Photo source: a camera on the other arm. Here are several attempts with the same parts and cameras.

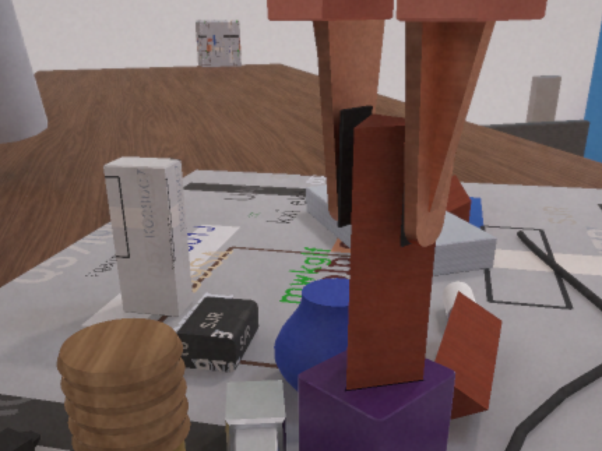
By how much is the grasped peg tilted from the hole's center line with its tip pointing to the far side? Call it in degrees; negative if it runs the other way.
0
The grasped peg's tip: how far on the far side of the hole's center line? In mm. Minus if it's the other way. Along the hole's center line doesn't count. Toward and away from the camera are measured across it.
0.0
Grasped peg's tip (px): (377, 372)
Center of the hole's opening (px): (377, 373)
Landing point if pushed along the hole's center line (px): (377, 373)

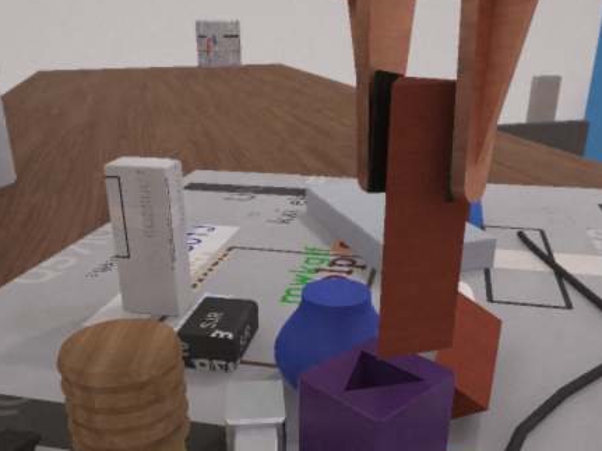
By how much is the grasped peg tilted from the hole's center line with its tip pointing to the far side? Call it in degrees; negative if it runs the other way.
0
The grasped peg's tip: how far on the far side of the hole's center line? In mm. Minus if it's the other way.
+2.1
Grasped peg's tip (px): (404, 343)
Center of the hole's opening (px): (377, 373)
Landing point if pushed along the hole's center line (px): (402, 371)

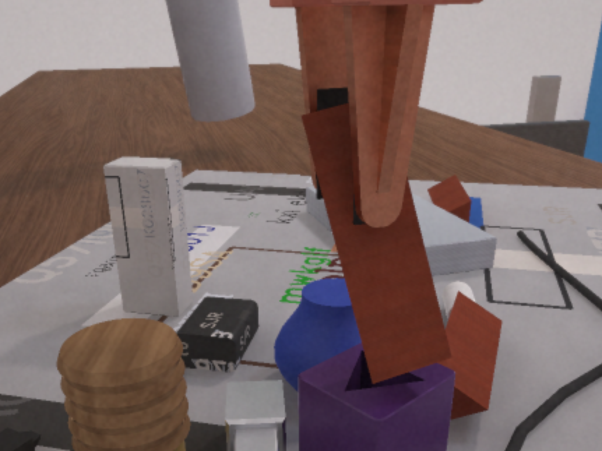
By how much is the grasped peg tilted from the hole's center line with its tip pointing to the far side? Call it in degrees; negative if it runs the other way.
-13
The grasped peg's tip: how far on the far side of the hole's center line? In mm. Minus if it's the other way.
-5.1
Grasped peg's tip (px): (404, 365)
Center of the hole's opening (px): (377, 373)
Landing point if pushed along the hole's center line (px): (402, 385)

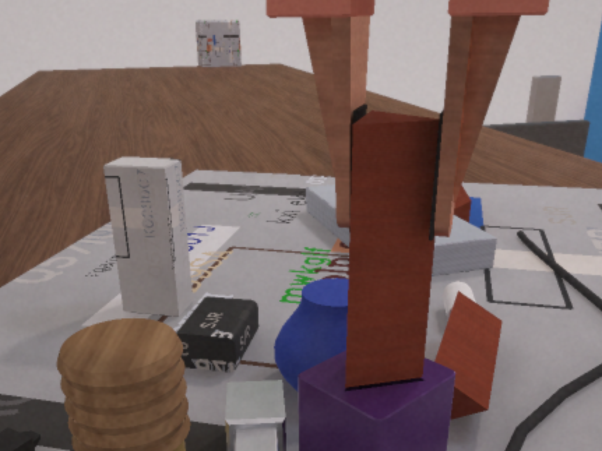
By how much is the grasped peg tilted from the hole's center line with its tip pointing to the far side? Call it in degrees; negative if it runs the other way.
0
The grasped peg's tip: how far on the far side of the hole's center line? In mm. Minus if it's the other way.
-0.1
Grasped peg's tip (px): (376, 370)
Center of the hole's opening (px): (377, 373)
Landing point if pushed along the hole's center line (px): (376, 373)

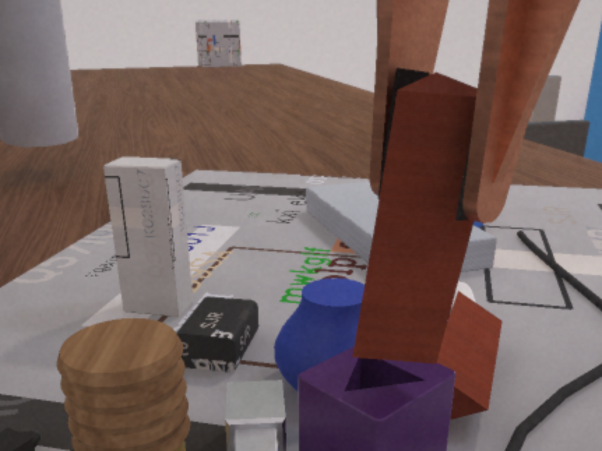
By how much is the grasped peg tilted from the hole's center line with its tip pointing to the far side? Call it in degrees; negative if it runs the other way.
+8
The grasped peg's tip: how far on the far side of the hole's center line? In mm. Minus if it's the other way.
-1.8
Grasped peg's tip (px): (391, 345)
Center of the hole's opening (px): (377, 373)
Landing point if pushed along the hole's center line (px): (389, 377)

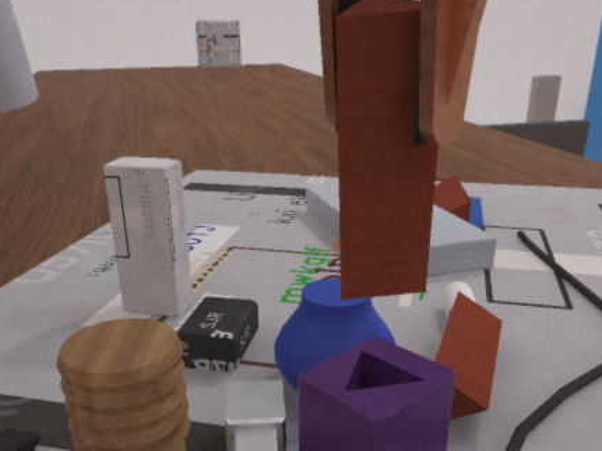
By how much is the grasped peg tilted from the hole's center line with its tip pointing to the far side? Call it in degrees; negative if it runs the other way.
+13
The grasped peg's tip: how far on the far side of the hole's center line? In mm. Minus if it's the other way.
+2.7
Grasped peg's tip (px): (378, 281)
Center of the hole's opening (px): (377, 373)
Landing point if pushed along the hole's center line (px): (374, 367)

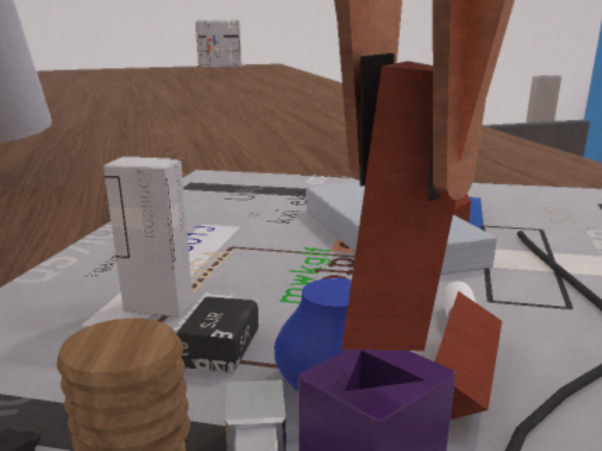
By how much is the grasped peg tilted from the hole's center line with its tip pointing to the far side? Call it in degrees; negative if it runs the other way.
+1
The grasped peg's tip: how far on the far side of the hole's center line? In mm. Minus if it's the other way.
-2.7
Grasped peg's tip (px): (377, 337)
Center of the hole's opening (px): (377, 373)
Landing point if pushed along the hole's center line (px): (375, 378)

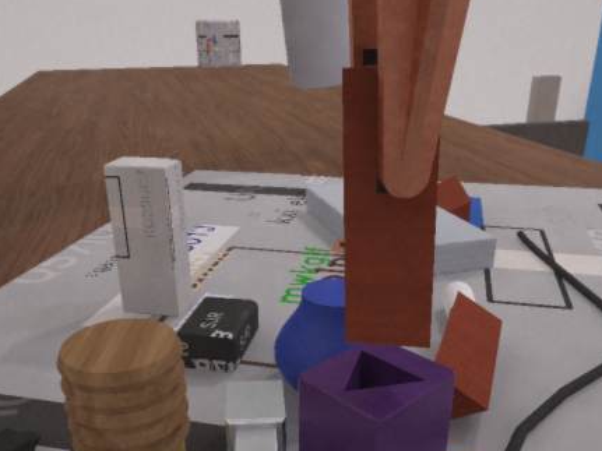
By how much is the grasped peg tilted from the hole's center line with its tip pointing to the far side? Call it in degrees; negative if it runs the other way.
-2
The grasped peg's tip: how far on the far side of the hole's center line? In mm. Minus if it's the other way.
-0.1
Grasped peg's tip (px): (389, 334)
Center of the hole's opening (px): (377, 373)
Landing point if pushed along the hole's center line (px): (387, 374)
